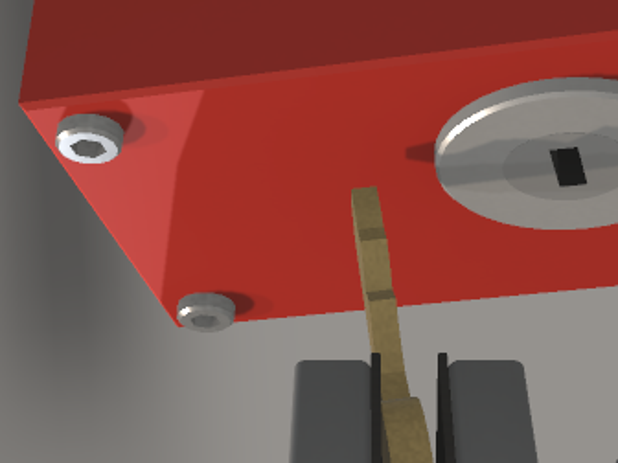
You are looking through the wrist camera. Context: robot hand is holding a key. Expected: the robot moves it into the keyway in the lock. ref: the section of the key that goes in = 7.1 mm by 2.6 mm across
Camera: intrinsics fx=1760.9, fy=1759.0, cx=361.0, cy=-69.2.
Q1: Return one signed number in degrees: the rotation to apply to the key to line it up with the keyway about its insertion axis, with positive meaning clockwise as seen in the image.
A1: -13
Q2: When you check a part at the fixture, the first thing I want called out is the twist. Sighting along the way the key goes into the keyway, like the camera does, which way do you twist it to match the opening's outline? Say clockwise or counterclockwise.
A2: counterclockwise
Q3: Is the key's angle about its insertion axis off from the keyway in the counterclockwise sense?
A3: No.
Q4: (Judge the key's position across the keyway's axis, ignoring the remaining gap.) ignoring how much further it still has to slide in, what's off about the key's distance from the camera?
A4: it's too far
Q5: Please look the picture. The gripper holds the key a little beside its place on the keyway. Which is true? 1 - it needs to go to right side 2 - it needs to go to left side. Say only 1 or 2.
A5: 1
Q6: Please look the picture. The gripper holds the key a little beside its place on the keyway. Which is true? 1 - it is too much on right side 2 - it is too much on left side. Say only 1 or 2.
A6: 2
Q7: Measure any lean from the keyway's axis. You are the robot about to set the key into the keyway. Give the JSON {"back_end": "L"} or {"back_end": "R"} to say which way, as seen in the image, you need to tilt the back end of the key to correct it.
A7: {"back_end": "L"}
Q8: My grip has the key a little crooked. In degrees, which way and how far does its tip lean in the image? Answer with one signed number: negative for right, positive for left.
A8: 8°
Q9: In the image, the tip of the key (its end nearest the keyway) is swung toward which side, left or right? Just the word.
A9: left
